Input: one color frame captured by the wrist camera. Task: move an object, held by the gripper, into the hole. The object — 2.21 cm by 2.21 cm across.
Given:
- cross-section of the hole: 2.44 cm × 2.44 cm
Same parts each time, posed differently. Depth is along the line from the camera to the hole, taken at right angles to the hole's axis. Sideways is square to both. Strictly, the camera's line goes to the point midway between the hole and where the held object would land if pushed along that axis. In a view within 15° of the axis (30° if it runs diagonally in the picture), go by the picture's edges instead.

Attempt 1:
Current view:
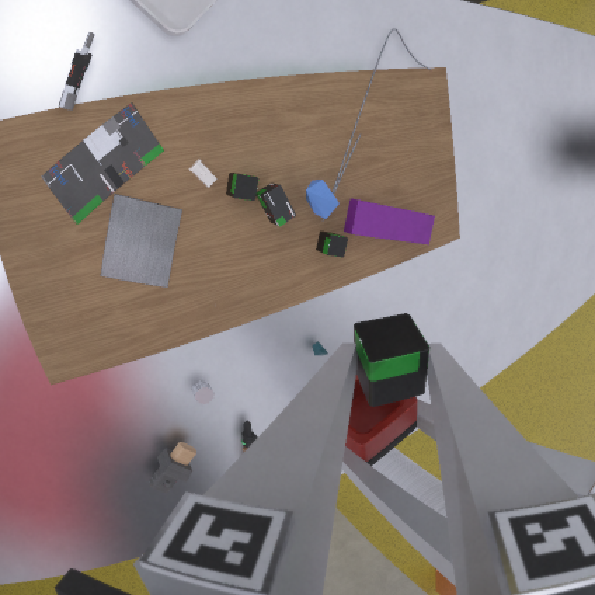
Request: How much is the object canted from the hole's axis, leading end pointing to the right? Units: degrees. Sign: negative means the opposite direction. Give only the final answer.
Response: -2.8
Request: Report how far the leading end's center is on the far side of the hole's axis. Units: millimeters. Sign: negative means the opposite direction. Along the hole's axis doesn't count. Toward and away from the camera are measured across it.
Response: -7.5

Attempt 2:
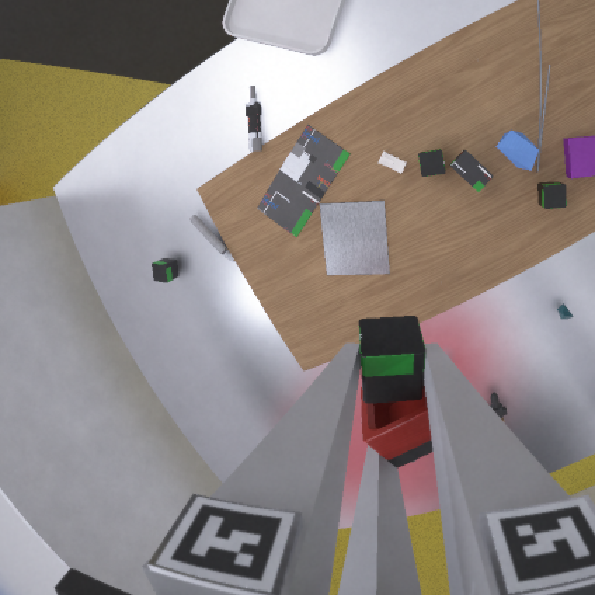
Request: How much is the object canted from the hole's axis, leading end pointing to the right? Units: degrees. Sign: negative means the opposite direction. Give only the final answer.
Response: -28.2

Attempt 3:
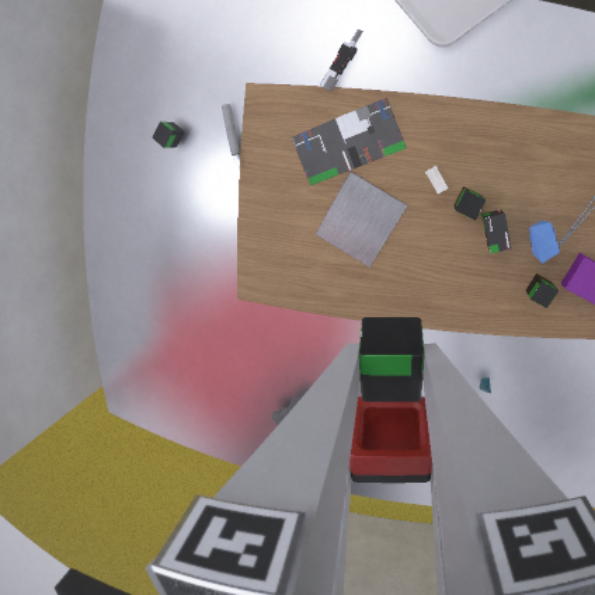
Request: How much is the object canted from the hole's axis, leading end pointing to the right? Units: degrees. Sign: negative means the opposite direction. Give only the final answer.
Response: 0.0
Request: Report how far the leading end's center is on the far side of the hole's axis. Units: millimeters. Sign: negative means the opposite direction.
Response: 0.0

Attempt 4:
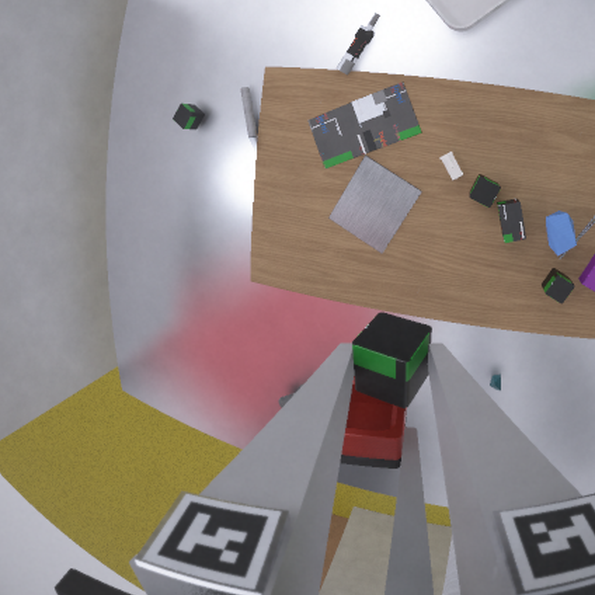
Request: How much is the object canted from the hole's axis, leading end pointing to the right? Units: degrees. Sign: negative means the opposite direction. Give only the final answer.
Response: 0.0

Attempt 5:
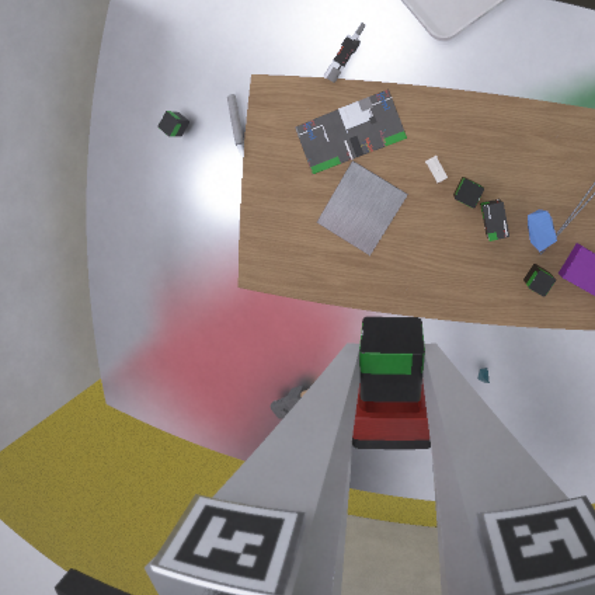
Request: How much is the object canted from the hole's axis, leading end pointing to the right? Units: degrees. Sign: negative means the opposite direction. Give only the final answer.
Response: -0.8
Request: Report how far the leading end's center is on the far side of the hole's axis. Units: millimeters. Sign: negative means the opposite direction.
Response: -12.3

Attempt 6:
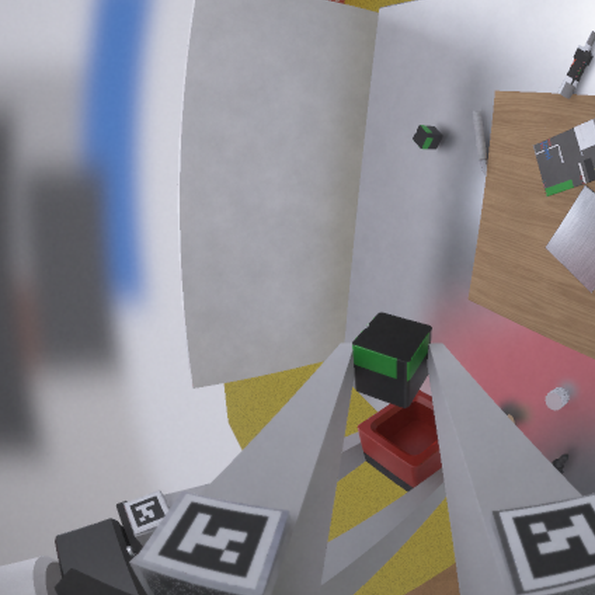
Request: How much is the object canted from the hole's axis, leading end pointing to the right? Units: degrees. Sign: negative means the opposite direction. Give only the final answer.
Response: -6.3
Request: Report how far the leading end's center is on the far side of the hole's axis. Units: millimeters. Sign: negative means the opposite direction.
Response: 3.9
